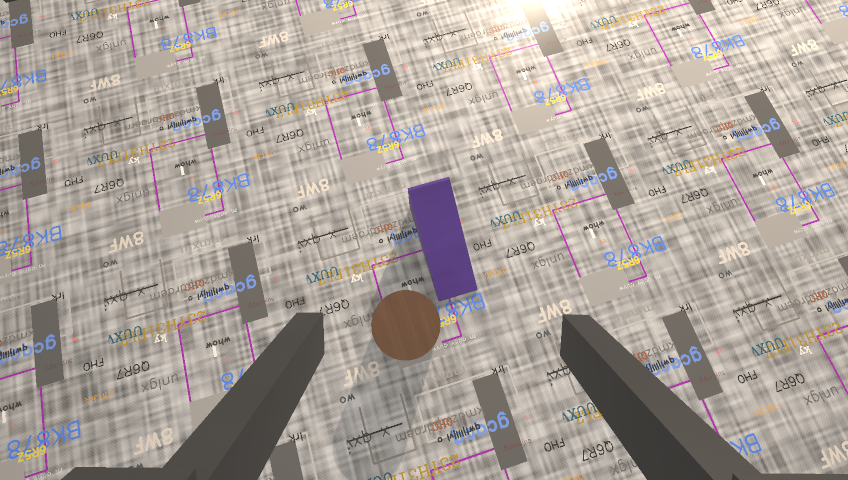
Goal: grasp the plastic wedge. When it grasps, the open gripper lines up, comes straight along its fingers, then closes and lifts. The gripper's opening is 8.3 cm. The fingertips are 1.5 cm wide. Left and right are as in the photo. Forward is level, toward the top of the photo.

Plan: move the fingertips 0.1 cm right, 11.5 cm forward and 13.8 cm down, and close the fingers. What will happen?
It's held firmly, and lifts cleanly.
